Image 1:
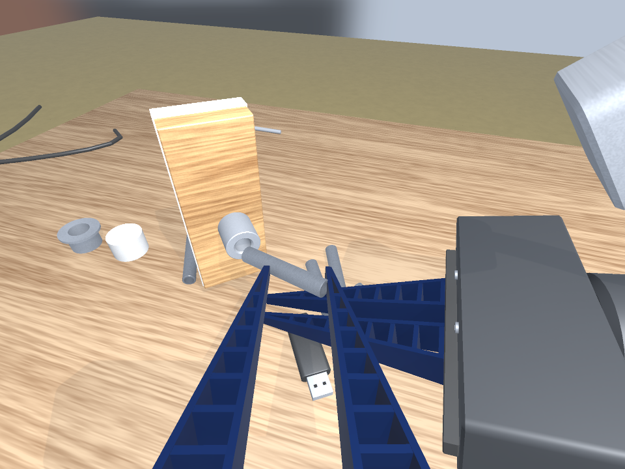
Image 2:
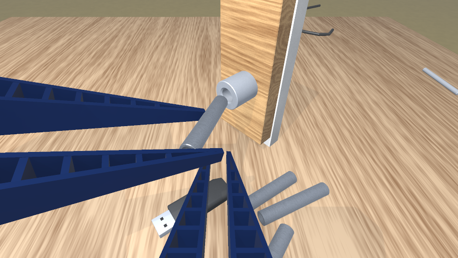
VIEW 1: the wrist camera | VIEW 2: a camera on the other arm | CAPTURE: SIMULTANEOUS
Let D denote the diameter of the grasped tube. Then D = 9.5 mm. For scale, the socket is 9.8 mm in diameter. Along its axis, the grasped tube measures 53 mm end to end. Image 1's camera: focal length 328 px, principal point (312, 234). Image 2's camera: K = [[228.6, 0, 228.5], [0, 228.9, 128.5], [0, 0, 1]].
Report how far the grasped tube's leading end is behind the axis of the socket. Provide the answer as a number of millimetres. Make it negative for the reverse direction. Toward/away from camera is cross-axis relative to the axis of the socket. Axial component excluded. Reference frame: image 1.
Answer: +2.1
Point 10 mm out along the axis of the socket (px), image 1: (248, 257)
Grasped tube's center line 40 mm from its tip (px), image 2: (198, 136)
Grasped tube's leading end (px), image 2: (220, 101)
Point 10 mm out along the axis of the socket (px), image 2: (215, 101)
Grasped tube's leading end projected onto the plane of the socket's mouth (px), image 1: (244, 248)
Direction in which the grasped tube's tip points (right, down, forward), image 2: [0.27, -0.55, 0.79]
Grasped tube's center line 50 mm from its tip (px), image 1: (319, 286)
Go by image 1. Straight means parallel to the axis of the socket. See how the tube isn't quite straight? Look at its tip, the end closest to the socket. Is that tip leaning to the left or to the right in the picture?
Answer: Left
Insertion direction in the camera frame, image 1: [-0.43, -0.60, 0.67]
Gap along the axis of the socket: 5.3 mm
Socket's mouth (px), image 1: (243, 246)
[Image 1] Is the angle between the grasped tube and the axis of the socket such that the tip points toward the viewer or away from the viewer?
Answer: Away
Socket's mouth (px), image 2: (226, 95)
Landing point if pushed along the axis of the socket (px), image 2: (226, 98)
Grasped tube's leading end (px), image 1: (247, 254)
